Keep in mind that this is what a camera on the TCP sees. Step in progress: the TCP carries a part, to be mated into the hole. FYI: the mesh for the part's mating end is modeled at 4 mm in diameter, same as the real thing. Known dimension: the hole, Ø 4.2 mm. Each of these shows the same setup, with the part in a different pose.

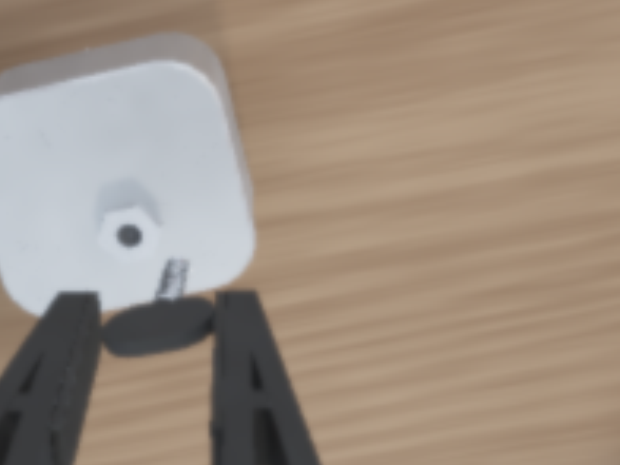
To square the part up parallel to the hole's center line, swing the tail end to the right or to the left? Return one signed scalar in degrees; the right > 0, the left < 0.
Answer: 5

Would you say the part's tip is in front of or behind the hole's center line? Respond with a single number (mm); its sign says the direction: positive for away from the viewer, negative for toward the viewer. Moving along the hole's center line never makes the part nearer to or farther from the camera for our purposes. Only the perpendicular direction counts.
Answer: -1.9

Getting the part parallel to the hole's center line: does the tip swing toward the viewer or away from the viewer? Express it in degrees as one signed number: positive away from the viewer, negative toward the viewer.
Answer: -2

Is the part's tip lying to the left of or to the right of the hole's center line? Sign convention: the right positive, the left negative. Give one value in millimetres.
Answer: 8.1

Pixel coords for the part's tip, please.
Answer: x=178, y=267

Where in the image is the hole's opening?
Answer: x=129, y=235

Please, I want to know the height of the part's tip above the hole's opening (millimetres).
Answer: 11.3 mm

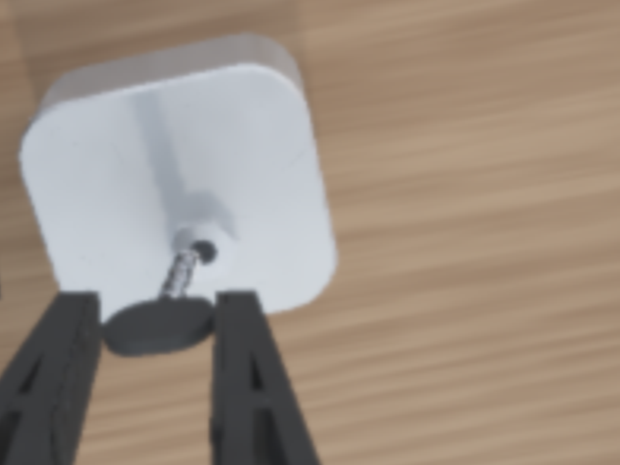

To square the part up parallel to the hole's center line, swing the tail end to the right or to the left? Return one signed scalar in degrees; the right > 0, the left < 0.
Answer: 9

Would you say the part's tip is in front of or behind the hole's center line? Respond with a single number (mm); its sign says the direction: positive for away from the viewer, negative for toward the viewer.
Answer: 1.4

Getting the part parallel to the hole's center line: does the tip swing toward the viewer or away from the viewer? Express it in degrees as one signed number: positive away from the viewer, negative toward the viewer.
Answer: 2

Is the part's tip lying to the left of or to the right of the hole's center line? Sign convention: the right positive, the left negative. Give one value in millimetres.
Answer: -2.2

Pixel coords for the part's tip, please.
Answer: x=187, y=261

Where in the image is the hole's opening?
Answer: x=203, y=252

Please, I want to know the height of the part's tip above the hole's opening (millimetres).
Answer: 0.4 mm

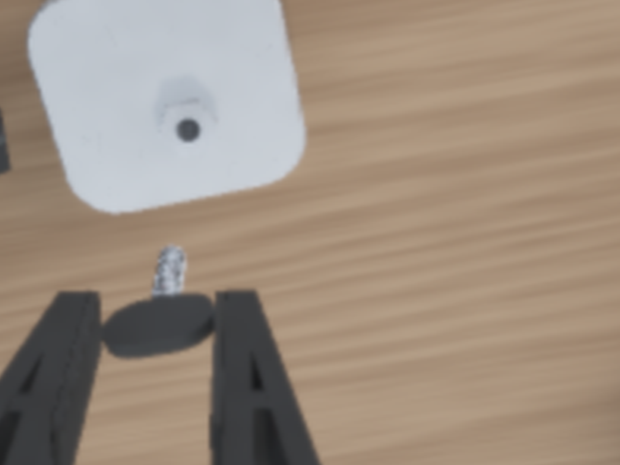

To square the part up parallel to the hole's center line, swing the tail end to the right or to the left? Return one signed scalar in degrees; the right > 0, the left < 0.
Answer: 1

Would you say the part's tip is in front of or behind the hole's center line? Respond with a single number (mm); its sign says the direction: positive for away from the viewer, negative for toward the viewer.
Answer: 10.1

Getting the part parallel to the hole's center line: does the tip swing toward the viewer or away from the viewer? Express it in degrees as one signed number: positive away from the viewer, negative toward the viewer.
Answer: 2

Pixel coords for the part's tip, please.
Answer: x=172, y=257

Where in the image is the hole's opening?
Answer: x=188, y=130

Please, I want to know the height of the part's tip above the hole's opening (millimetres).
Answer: 25.6 mm

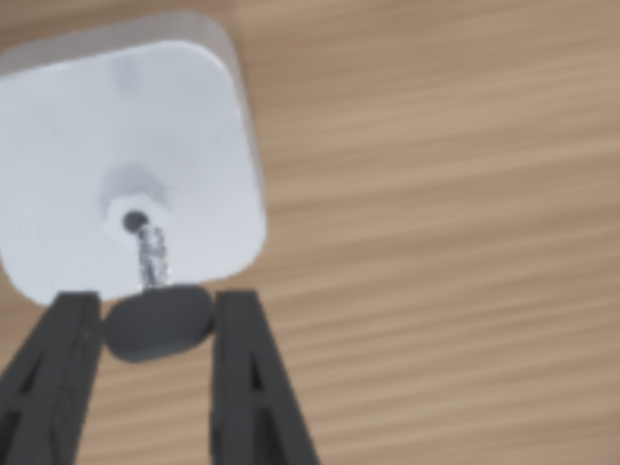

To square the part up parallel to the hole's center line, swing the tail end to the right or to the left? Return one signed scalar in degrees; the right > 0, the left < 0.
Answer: -11

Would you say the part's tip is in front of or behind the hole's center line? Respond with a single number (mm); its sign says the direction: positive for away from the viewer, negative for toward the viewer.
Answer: -2.3

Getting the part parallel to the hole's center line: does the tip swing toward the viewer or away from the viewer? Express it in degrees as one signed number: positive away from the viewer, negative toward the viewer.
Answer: 11

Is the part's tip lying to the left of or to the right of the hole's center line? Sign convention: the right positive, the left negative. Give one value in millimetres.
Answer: 2.4

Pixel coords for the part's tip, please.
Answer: x=150, y=233

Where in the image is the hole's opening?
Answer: x=136, y=222

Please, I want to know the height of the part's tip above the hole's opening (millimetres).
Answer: 7.0 mm

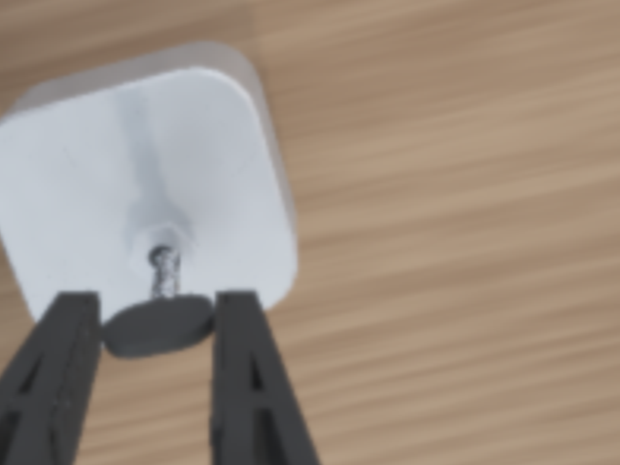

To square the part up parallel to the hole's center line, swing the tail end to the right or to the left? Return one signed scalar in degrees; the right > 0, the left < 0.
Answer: -3

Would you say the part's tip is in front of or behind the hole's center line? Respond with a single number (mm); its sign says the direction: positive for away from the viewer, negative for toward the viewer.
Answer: 0.2

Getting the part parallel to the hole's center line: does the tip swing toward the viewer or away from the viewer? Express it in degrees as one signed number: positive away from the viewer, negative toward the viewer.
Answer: 1

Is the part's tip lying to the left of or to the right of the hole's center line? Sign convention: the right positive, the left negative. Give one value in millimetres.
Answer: 1.2

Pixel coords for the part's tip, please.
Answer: x=169, y=262

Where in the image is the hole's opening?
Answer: x=161, y=258

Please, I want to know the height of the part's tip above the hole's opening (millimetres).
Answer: 0.3 mm

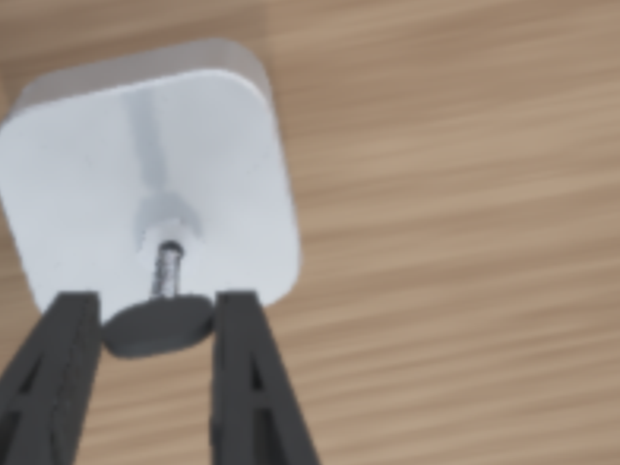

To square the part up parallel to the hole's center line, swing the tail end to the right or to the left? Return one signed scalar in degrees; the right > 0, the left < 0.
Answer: 0

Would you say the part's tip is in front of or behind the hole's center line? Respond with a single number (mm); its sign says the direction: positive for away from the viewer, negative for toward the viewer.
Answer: 0.0

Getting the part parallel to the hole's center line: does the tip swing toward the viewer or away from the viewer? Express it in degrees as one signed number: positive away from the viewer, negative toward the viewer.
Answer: 0

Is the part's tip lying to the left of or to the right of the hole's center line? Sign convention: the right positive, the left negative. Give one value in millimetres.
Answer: 0.0

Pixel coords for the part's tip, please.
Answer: x=169, y=262

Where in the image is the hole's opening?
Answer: x=170, y=253

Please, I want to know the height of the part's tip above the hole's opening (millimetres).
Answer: 2.9 mm

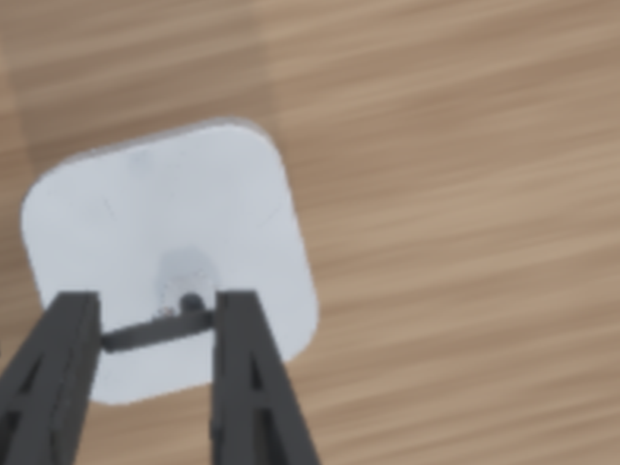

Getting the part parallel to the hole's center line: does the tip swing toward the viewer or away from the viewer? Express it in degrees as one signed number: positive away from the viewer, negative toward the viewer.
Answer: -12

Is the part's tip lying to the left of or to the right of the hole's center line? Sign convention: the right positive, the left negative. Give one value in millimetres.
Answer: -3.2

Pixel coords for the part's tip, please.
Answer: x=166, y=319

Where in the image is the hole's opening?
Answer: x=191, y=305

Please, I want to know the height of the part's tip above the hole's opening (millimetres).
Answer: 7.5 mm

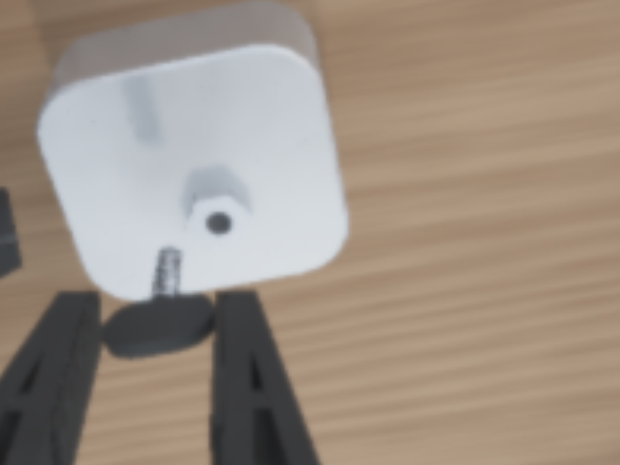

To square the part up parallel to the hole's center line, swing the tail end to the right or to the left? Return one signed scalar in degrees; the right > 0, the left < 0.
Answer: 1

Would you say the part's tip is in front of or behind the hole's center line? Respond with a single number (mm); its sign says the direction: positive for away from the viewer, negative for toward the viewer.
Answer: 2.9

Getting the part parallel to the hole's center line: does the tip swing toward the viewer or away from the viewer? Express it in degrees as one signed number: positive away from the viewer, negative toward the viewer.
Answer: -6

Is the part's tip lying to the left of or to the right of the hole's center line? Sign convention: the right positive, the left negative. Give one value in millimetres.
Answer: -6.7

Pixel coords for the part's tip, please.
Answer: x=170, y=256

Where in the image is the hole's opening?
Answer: x=219, y=223

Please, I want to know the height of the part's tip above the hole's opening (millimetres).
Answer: 5.1 mm
